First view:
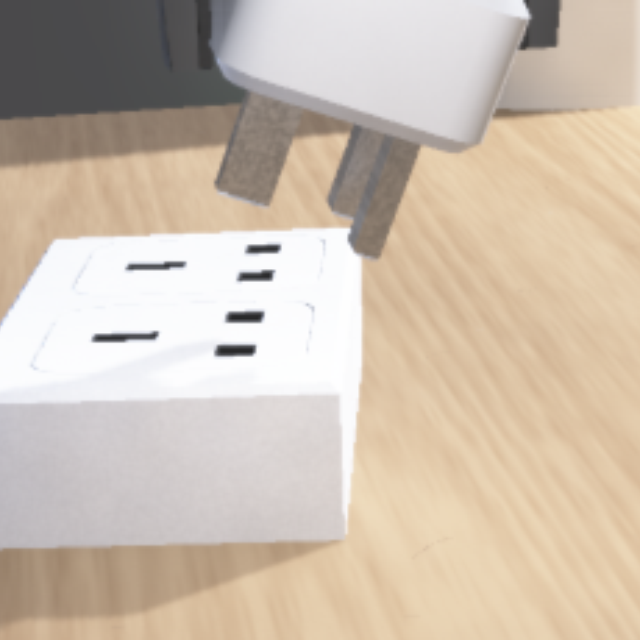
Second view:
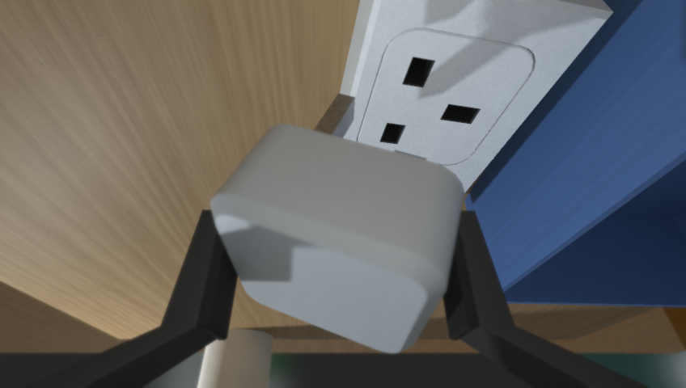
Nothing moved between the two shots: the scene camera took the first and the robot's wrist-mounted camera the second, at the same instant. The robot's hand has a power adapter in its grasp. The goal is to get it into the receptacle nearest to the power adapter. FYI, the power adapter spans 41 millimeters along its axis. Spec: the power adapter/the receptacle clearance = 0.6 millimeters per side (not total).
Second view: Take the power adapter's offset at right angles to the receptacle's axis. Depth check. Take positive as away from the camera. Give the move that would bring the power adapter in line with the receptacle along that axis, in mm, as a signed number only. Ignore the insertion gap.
+6.5

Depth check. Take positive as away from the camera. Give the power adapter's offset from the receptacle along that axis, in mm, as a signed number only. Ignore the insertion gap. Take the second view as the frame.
-6.5

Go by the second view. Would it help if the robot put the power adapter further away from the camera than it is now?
Yes

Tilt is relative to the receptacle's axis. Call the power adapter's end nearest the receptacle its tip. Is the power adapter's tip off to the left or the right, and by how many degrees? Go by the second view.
The right, 19°

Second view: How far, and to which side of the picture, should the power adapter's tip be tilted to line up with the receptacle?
19° to the left

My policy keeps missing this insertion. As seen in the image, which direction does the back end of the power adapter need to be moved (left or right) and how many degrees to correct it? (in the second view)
Right, 19 degrees

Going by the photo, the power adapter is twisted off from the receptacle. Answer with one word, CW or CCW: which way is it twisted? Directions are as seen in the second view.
CCW

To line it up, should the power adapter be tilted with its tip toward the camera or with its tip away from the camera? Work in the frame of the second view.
Tilt it 11° with its tip toward the camera.

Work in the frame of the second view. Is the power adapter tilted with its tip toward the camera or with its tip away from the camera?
It's tilted 11° with its tip away from the camera.

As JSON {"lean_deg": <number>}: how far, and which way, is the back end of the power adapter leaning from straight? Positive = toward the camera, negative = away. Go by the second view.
{"lean_deg": 11}

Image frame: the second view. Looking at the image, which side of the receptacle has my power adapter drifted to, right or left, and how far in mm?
Left, 16.0 mm

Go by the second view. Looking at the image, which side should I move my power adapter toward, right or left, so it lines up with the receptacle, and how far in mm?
Right, 16.0 mm
